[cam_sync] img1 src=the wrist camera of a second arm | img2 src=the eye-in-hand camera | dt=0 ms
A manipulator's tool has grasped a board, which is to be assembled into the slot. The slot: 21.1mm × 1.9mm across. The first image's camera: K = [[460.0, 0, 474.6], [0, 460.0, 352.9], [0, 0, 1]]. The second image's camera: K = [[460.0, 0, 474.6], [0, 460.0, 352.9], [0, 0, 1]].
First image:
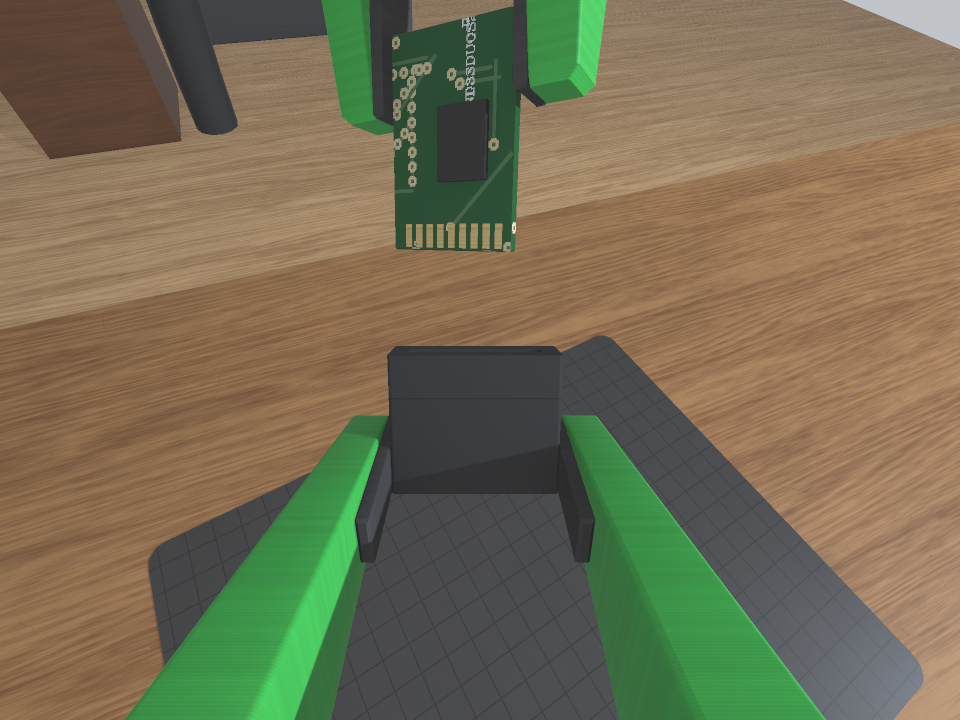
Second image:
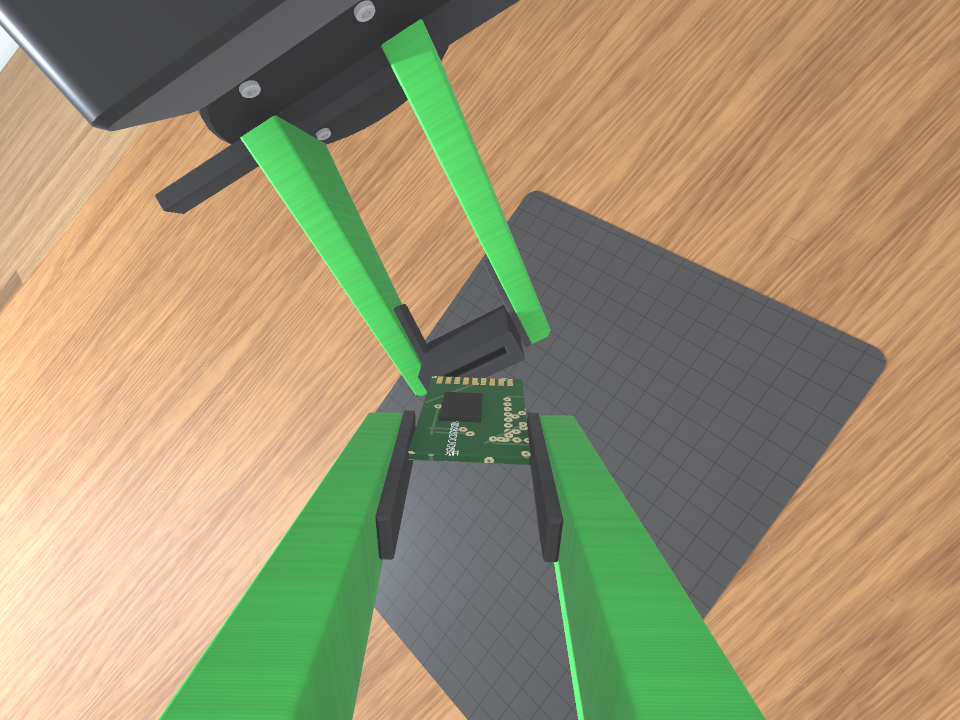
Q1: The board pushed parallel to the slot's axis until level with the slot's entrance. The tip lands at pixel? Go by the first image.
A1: x=452, y=353
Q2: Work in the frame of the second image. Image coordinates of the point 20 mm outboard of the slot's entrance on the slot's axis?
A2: x=469, y=404
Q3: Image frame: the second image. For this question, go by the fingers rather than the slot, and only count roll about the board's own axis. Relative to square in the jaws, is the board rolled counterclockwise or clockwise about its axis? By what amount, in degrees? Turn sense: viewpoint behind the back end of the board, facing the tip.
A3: 0°
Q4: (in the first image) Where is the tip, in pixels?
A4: x=451, y=250
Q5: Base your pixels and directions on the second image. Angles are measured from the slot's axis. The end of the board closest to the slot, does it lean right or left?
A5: It leans right.
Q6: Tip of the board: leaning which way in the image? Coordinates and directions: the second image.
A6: Right
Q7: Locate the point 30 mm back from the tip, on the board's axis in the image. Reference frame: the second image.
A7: x=469, y=454
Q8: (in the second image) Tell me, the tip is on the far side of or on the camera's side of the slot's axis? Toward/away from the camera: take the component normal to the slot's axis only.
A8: camera's side
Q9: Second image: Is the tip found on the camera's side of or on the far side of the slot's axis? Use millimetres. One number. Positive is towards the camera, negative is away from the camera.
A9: 4.5
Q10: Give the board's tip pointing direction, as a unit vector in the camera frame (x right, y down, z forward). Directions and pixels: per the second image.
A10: [0.05, -0.37, 0.93]
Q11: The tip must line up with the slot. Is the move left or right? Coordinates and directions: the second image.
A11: left
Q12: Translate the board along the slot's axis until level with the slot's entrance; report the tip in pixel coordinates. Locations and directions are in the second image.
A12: x=477, y=352
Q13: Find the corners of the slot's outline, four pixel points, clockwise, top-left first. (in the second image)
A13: x=435, y=381, x=504, y=348, x=507, y=353, x=438, y=386
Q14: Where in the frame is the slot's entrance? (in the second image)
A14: x=470, y=367
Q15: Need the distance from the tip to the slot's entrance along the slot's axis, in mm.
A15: 16.4 mm
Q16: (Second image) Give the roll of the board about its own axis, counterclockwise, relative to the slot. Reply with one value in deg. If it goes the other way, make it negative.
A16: -29
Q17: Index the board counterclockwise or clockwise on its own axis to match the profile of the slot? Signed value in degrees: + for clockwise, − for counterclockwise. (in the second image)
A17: -29
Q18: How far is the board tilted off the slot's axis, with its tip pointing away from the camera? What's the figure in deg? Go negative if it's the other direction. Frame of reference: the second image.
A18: 1
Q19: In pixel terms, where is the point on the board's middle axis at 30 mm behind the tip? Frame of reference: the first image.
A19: x=453, y=33
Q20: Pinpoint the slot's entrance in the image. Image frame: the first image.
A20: x=475, y=350
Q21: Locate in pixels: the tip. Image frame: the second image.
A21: x=476, y=380
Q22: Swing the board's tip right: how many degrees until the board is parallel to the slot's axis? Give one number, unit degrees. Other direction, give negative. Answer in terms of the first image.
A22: 1
